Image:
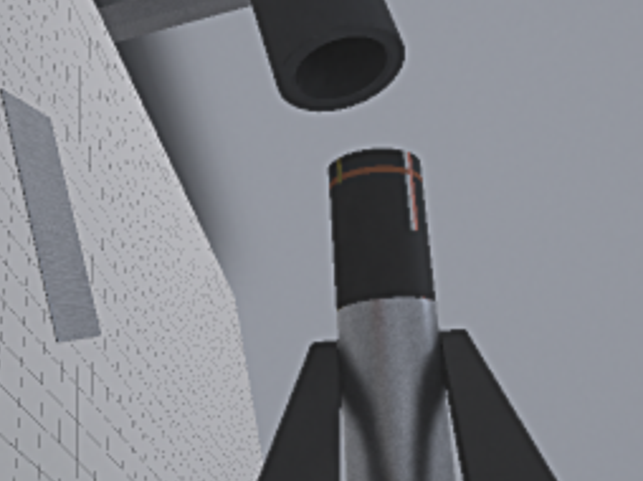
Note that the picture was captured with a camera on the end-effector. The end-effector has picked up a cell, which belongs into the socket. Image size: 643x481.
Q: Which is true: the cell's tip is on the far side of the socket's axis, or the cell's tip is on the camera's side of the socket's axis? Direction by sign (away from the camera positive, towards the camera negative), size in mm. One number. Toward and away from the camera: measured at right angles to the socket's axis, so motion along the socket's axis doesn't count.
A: 5.5

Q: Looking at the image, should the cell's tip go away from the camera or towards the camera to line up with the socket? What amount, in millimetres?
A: Towards, 5.5 mm

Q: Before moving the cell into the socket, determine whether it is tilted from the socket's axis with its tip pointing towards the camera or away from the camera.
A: Towards

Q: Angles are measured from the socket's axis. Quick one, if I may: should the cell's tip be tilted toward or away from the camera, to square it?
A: Away

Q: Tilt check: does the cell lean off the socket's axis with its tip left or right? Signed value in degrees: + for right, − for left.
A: 14

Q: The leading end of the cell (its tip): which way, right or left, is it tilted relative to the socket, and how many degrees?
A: Right, 14°

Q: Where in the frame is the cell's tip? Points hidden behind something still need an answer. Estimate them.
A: (374, 165)

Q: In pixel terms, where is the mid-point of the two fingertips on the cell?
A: (389, 349)

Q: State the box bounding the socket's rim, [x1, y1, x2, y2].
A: [296, 38, 388, 101]

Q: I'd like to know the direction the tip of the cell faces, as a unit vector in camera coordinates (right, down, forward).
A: [-0.08, -0.91, 0.41]

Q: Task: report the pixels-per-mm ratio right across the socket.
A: 4.9

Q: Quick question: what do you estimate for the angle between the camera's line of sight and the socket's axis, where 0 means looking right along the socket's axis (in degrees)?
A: 54°

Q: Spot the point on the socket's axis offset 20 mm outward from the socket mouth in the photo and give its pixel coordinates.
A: (372, 151)

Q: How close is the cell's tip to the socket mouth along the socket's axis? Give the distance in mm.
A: 20.0 mm

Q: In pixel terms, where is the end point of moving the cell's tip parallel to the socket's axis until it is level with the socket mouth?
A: (345, 87)
